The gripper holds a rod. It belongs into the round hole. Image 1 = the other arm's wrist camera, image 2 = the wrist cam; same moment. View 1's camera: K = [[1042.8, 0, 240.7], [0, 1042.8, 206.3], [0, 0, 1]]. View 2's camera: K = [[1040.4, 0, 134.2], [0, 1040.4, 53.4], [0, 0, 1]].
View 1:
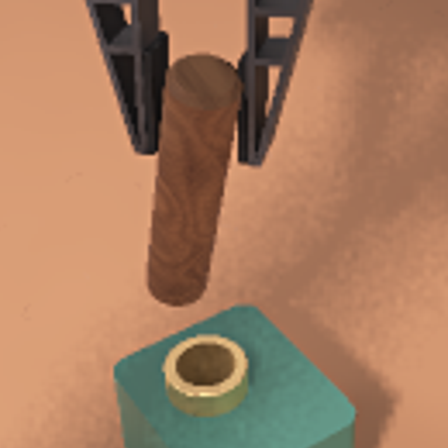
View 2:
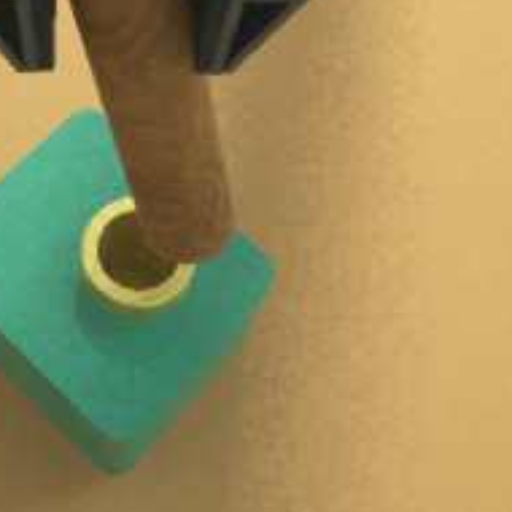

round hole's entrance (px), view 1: (205, 364)
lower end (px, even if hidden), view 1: (175, 284)
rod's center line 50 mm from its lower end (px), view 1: (191, 173)
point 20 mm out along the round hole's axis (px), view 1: (201, 315)
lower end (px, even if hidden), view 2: (190, 229)
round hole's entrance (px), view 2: (138, 249)
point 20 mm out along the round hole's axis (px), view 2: (143, 215)
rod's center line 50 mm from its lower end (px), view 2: (146, 59)
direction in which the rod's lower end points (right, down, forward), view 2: [0.18, 0.66, 0.73]
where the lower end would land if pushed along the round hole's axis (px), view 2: (180, 272)
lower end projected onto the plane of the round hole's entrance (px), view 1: (182, 348)

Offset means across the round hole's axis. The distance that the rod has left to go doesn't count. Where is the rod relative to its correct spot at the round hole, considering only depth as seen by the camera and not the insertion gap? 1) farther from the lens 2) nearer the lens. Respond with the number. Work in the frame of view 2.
2

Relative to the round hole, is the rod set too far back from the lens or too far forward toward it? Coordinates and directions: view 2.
Too far forward toward the lens, 3.3 mm.

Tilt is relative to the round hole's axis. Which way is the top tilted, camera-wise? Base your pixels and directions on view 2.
Away from the camera.

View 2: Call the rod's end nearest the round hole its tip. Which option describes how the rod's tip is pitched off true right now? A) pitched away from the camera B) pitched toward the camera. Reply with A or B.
B

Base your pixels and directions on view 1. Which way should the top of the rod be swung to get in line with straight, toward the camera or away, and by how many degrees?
Away from the camera, 15.3°

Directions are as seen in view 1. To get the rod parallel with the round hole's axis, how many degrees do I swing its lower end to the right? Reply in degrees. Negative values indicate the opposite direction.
7.8

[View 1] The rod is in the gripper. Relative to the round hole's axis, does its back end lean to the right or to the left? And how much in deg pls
right, 7.8 degrees
